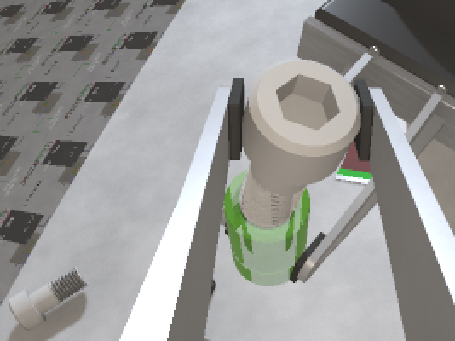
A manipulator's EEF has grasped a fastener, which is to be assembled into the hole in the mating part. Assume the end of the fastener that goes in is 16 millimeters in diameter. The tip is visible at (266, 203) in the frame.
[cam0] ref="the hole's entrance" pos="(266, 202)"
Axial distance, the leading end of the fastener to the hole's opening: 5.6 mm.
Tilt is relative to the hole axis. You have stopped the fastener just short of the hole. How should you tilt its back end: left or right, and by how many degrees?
Left, 11°

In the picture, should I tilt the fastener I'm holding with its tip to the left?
No

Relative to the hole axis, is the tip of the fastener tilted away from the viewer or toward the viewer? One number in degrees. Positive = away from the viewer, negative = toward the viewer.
1

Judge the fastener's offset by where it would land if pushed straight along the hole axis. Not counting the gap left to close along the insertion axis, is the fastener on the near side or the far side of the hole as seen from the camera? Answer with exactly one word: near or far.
near

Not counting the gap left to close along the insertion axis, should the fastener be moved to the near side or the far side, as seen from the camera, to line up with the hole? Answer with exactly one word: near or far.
far
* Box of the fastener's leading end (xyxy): [240, 180, 290, 226]
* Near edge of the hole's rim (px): (268, 227)
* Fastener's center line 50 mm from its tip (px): (305, 108)
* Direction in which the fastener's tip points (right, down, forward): [-0.19, 0.62, 0.76]
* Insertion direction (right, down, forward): [0.00, 0.65, 0.76]
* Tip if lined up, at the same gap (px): (266, 193)
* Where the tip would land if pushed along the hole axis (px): (266, 211)
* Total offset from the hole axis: 3 mm
